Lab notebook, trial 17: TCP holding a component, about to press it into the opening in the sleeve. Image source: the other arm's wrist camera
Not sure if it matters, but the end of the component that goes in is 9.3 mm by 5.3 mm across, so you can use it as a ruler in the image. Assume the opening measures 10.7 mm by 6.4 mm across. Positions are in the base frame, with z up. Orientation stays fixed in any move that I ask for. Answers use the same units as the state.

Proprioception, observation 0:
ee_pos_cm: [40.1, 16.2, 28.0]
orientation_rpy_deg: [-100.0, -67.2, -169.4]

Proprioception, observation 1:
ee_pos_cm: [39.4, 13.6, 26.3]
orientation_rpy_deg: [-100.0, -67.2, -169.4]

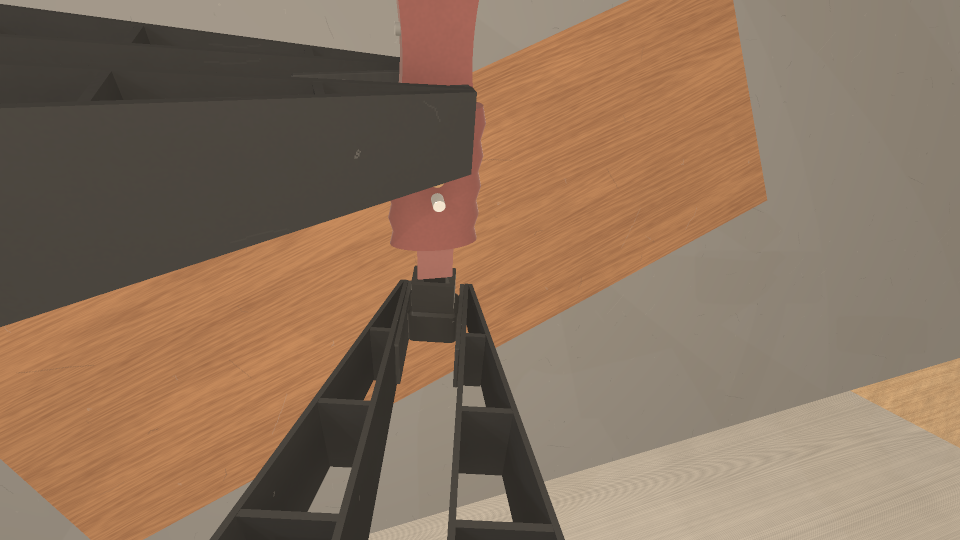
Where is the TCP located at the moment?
[39.4, 13.6, 26.3]
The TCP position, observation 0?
[40.1, 16.2, 28.0]
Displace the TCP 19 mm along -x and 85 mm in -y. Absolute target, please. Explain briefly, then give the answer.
Now at [39.4, 13.6, 26.3]
Move by [-1.9, -8.5, 0.0]
x: 39.4 - 1.9 = 37.5
y: 13.6 - 8.5 = 5.1
z: 26.3 + 0.0 = 26.3
=> [37.5, 5.1, 26.3]
